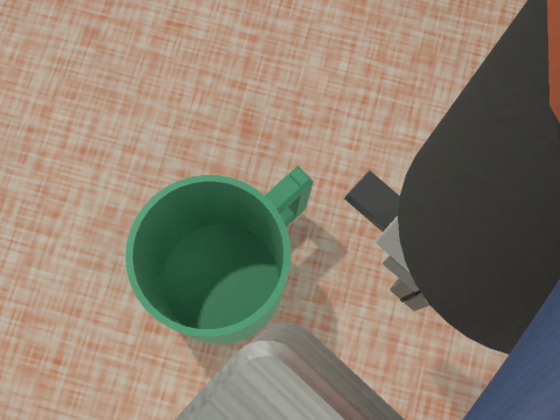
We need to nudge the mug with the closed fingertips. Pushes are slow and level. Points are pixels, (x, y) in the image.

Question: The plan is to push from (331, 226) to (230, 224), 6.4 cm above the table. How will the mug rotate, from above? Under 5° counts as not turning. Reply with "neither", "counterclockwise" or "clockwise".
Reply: counterclockwise
